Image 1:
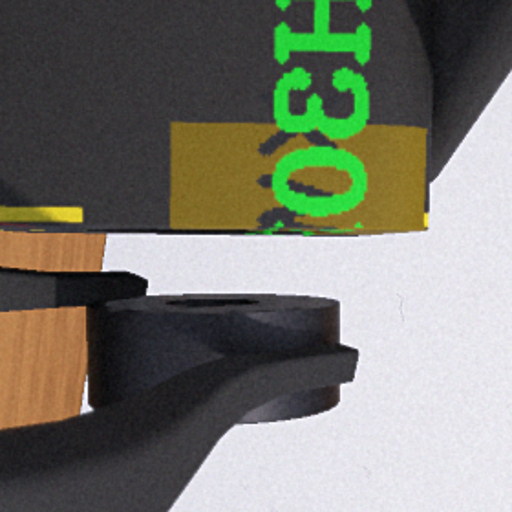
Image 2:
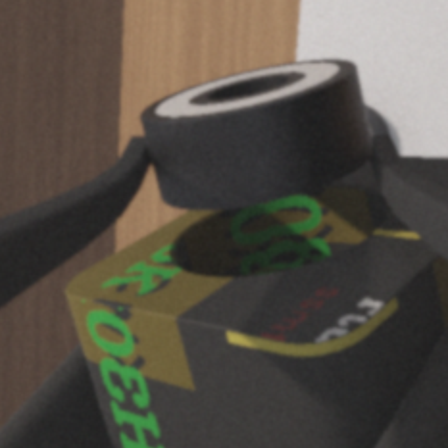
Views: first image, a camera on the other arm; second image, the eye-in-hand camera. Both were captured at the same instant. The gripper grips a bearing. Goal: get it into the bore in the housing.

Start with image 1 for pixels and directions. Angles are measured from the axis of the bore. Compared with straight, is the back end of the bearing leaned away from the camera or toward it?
Away from the camera
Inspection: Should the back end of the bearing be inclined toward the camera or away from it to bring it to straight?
The back end should be inclined 2° toward the camera.
